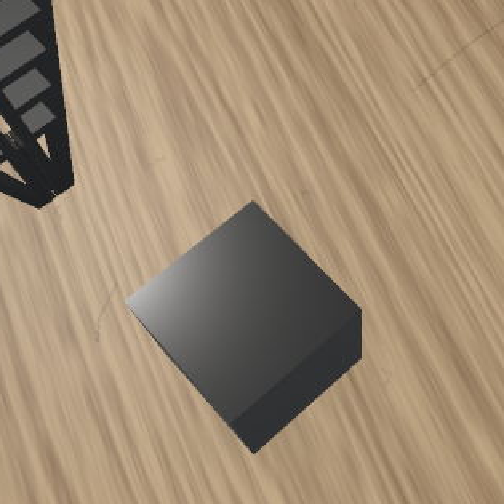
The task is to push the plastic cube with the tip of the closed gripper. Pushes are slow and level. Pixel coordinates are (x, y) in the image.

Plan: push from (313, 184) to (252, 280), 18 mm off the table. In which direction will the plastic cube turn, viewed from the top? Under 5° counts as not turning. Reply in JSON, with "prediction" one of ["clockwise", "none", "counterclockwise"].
{"prediction": "counterclockwise"}
